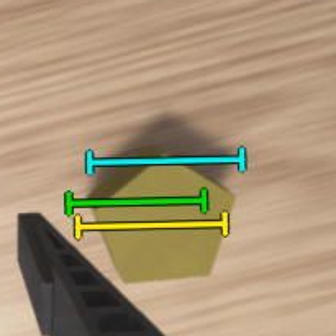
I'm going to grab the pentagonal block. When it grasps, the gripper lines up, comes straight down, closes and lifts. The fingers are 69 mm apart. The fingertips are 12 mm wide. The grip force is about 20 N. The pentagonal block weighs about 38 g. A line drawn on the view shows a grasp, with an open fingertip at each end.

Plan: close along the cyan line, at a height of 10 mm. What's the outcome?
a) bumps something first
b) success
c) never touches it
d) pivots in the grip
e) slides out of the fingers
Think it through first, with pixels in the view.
Open fingertips: [89, 162] and [242, 159]
Way in: clear.
The fingers overlap it by 6 mm from their tips.
They meet a corner or a slope.
That's too steep for friction to hold.
Answer: e
